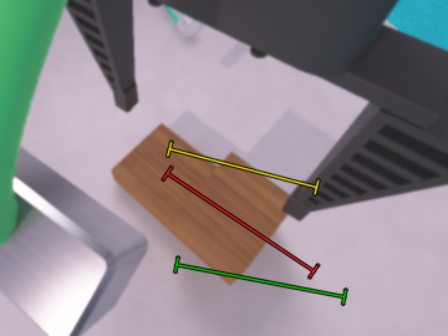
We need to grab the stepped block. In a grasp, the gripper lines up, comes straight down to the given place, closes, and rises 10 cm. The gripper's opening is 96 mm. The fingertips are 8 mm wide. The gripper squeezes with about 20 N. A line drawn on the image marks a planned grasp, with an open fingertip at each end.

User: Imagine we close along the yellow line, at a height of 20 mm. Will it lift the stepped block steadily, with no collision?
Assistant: No.
